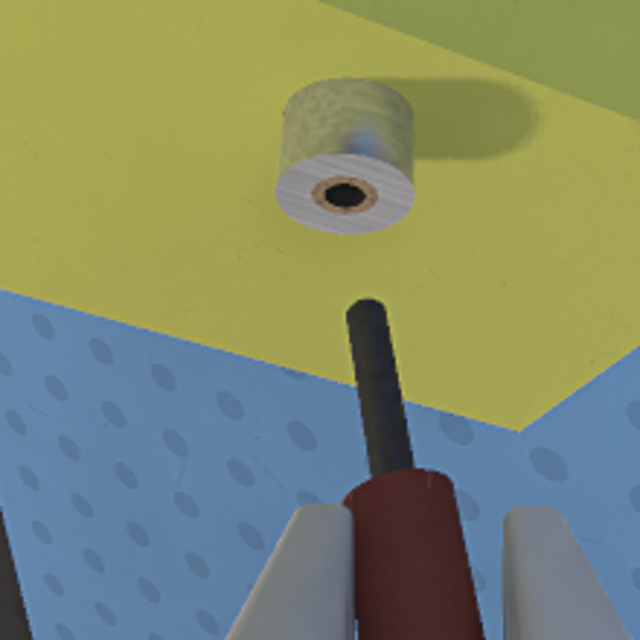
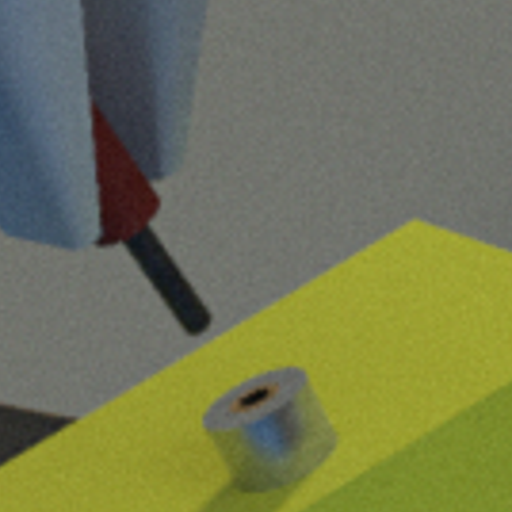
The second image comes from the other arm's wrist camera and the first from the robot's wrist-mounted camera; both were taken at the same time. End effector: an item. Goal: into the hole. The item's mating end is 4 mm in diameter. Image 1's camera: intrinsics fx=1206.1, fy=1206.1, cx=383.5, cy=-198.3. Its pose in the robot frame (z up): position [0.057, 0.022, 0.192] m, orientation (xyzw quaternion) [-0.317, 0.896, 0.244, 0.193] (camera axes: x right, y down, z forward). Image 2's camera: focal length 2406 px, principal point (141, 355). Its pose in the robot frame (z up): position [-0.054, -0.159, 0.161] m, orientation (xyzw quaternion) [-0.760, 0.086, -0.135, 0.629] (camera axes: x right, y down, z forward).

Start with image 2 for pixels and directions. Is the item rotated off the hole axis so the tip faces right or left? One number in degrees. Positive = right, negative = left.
7
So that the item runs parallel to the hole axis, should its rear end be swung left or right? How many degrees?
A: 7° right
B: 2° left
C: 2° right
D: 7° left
A
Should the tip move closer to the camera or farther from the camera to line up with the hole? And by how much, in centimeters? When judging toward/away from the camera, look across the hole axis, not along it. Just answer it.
Farther, 0.16 cm
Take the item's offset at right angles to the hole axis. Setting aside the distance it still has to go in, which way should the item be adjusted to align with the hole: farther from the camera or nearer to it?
Farther
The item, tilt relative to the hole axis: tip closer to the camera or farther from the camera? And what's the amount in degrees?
Farther, 9°
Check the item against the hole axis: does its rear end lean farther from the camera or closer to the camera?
Closer
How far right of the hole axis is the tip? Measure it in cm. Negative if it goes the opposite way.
-0.19
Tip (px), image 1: (364, 306)
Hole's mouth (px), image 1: (344, 195)
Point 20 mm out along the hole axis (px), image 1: (334, 384)
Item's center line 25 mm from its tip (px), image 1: (412, 587)
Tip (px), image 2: (201, 327)
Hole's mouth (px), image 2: (254, 398)
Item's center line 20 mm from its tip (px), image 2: (117, 208)
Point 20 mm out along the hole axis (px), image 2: (186, 265)
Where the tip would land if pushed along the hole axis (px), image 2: (243, 409)
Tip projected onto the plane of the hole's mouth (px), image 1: (368, 196)
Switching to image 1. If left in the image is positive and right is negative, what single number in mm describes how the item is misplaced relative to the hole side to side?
-2.5 mm
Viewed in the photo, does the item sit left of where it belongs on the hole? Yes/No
No
